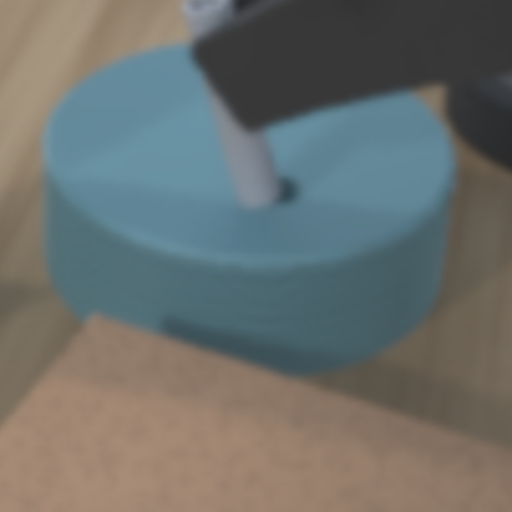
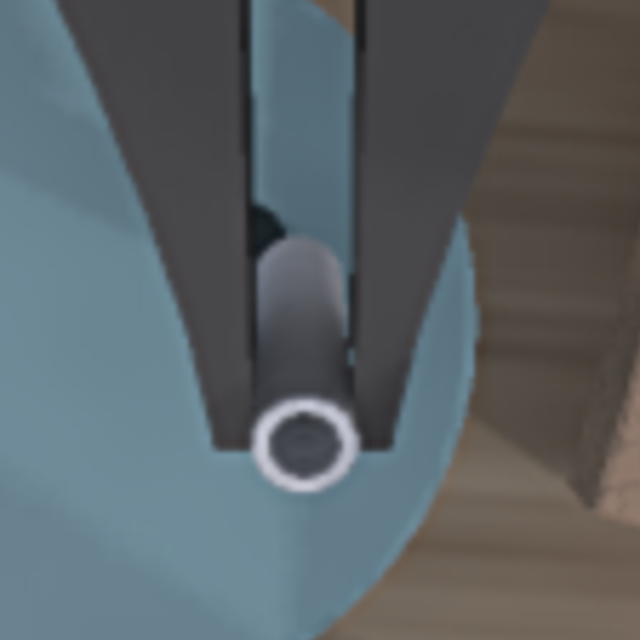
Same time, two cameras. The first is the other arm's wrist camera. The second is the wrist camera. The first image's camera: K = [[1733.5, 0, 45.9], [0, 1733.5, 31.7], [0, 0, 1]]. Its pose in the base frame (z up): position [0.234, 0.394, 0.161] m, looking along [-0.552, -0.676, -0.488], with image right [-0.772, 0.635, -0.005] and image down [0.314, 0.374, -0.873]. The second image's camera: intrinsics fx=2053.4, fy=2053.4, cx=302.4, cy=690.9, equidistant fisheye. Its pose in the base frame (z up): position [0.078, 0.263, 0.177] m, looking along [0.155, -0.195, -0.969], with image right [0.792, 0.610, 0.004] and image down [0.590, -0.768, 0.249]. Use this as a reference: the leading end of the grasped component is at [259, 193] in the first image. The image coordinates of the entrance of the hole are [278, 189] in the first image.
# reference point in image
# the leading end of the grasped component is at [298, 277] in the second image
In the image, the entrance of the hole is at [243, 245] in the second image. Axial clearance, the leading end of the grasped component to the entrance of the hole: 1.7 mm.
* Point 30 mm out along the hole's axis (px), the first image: [292, 3]
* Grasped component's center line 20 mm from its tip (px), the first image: [225, 72]
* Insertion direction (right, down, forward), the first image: [0.01, 0.87, 0.49]
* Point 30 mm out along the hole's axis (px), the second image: [231, 262]
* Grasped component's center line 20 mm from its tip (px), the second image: [302, 377]
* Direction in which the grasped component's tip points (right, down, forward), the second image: [-0.01, -0.51, 0.86]
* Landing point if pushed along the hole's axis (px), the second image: [298, 276]
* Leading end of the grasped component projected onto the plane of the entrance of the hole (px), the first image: [258, 203]

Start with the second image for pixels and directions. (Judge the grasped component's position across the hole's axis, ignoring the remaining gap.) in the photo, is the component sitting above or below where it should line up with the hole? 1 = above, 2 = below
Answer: 2

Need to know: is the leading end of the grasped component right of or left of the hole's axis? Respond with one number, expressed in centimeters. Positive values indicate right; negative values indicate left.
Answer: 0.4

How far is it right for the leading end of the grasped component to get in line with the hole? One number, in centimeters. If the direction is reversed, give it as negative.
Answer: -0.4

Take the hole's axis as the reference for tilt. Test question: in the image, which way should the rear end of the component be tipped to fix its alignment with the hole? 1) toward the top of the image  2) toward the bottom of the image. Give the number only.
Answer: 1
